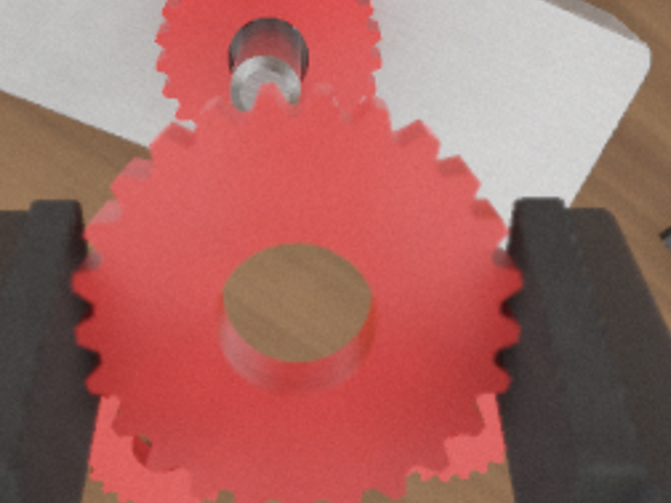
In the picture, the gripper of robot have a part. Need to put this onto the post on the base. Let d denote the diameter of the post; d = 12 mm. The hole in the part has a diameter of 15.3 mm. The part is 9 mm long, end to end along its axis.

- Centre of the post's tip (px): (264, 94)
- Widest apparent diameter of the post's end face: 49 px
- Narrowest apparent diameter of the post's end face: 48 px
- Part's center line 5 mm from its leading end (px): (296, 307)
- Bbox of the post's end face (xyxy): [240, 69, 289, 118]
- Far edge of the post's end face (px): (263, 118)
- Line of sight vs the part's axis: 17°
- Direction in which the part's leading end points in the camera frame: [0.02, -0.32, 0.95]
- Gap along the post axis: 78.1 mm
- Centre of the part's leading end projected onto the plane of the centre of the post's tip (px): (299, 79)

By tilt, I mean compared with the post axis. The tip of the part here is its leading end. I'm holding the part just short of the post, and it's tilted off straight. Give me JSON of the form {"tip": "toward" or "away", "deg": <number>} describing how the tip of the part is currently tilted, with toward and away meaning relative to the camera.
{"tip": "away", "deg": 10}

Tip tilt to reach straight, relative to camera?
10° toward the camera.

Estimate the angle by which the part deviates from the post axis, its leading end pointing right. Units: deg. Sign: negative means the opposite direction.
+1

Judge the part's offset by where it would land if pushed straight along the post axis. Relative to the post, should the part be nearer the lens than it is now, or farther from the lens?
Farther
